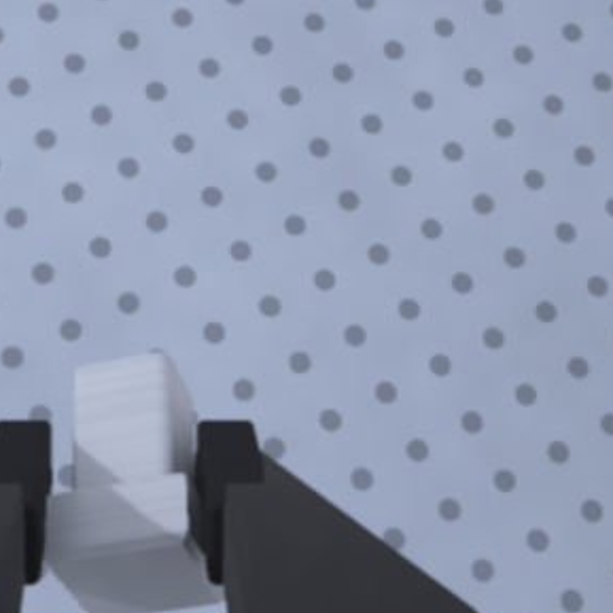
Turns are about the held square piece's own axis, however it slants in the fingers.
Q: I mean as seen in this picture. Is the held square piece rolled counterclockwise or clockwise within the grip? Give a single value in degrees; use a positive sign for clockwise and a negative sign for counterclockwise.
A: -18
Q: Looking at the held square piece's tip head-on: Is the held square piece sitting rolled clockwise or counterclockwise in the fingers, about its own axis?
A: Clockwise
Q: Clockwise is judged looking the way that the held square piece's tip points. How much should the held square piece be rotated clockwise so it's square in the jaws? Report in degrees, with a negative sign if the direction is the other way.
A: 18
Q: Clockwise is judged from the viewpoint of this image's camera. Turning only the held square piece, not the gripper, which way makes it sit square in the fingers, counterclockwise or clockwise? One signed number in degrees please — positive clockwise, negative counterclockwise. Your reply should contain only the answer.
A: 18
